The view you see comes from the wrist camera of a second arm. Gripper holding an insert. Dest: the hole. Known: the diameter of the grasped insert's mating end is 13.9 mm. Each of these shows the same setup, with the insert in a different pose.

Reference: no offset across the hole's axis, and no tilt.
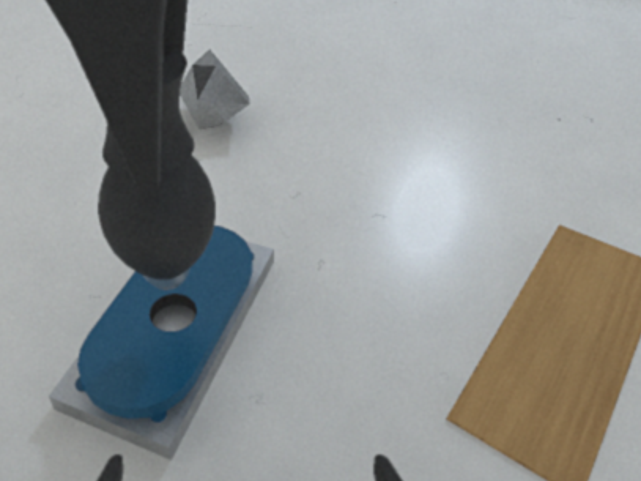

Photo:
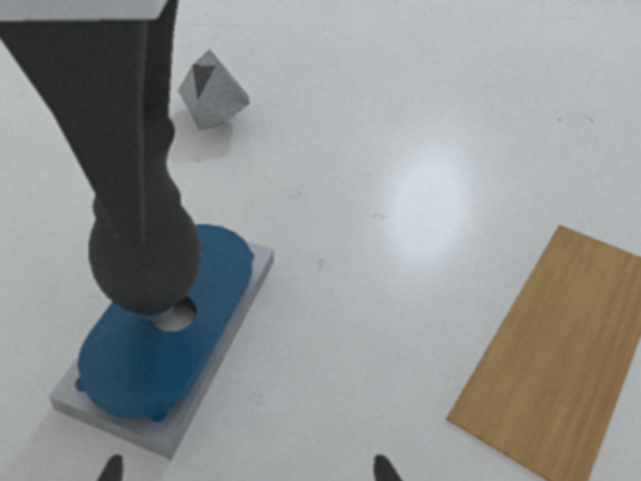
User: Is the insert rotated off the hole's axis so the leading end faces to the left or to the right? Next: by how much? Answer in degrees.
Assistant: Left, 0.5 degrees

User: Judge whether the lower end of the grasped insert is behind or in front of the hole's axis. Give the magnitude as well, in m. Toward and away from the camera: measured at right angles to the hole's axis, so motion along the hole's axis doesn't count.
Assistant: Behind, 0.0015 m
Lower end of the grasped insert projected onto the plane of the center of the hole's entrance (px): (155, 311)
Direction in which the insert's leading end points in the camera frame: [0.01, 0.71, 0.70]

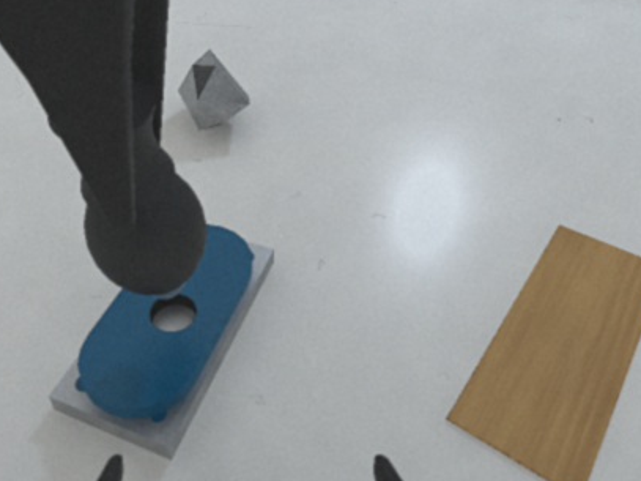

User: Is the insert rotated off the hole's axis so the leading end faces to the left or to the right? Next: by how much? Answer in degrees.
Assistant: Right, 6.2 degrees

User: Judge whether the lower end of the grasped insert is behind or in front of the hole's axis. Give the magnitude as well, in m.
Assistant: In front, 0.0021 m
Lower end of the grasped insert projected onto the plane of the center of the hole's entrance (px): (171, 317)
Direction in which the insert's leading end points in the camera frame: [0.11, 0.65, 0.75]

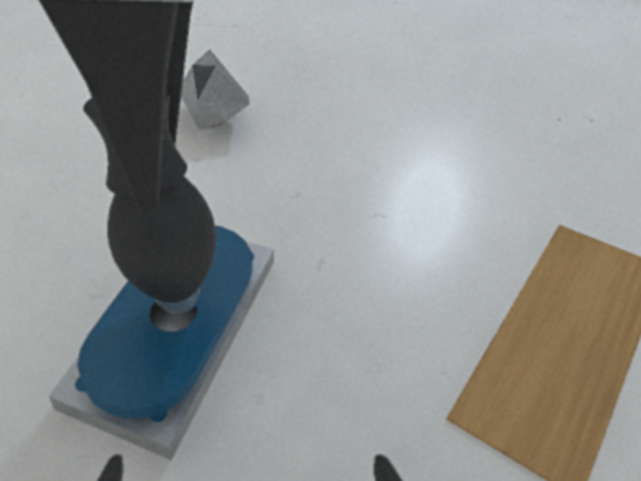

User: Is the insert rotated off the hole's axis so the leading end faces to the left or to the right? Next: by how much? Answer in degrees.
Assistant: Right, 5.2 degrees

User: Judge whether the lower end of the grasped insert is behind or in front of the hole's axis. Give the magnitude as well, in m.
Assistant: Behind, 0.0013 m
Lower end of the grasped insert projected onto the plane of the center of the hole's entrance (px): (180, 307)
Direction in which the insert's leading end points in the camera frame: [0.15, 0.85, 0.51]

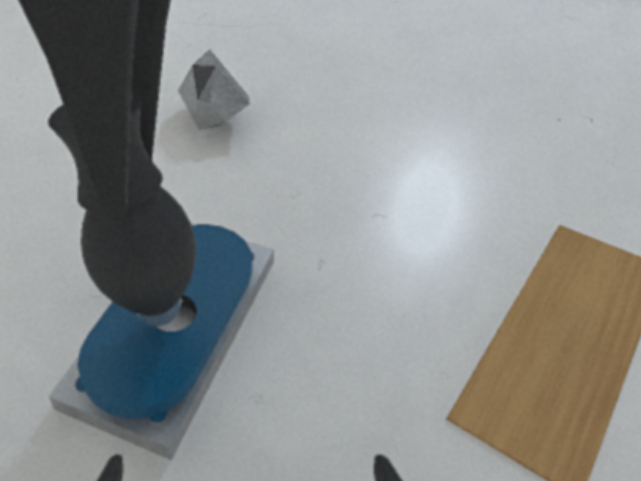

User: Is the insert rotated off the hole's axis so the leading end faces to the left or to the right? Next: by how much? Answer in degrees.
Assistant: Right, 6.4 degrees

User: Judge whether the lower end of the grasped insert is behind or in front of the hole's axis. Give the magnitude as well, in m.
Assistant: In front, 0.0038 m
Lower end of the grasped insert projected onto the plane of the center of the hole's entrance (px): (163, 323)
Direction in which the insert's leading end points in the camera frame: [0.17, 0.82, 0.55]

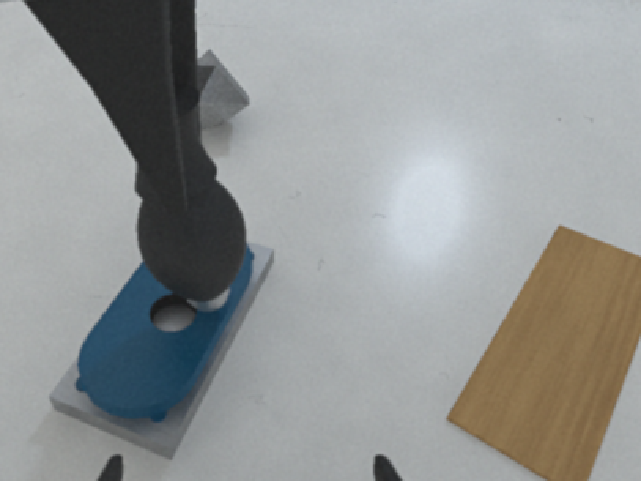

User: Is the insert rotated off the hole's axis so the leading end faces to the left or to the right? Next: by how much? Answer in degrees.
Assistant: Right, 7.5 degrees

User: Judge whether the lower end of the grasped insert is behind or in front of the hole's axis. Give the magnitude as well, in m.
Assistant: Behind, 0.0006 m
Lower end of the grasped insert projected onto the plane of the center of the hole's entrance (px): (210, 305)
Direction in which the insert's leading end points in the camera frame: [0.18, 0.80, 0.58]

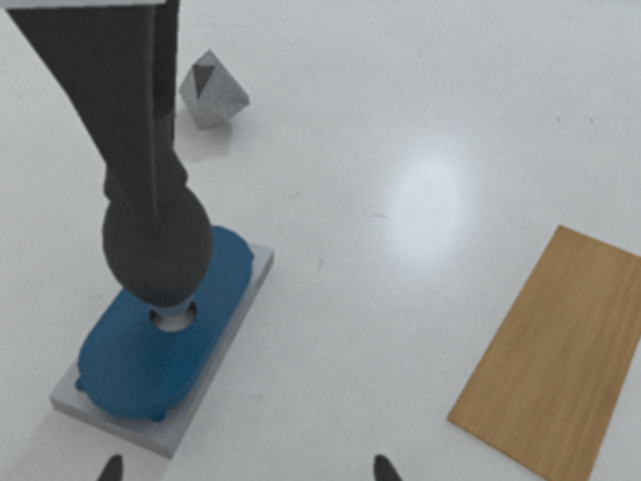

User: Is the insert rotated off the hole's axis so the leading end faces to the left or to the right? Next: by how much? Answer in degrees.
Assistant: Right, 2.6 degrees

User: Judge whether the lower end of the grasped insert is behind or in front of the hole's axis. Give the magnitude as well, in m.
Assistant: 0.0000 m
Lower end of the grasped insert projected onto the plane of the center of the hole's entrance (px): (173, 311)
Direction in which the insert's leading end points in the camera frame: [0.09, 0.81, 0.58]

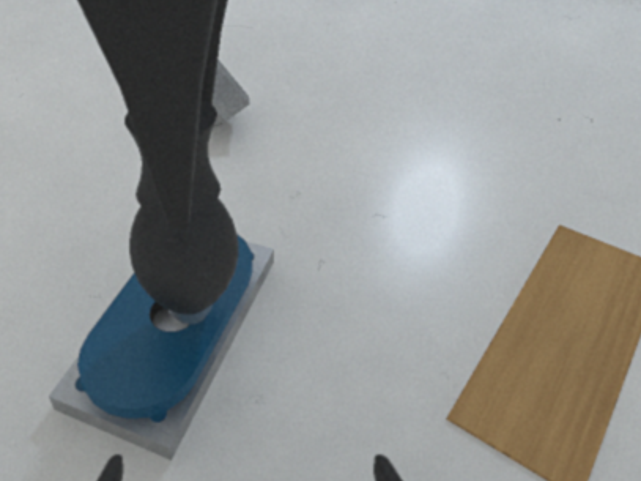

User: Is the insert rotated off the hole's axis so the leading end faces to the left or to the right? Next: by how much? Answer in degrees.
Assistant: Left, 0.8 degrees

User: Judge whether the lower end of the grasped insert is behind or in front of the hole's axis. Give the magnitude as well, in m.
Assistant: In front, 0.0014 m
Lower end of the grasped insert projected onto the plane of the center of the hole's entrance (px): (190, 312)
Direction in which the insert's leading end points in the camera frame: [0.03, 0.81, 0.58]
